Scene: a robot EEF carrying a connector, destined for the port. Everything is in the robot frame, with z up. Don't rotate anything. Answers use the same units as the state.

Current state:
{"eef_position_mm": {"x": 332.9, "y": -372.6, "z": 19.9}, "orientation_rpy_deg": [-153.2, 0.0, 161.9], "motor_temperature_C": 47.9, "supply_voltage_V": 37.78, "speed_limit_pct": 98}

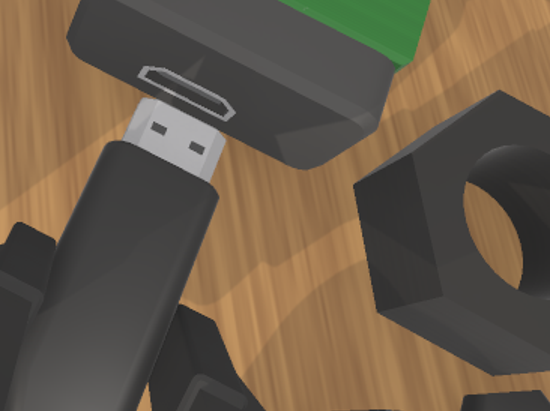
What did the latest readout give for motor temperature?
47.9 C
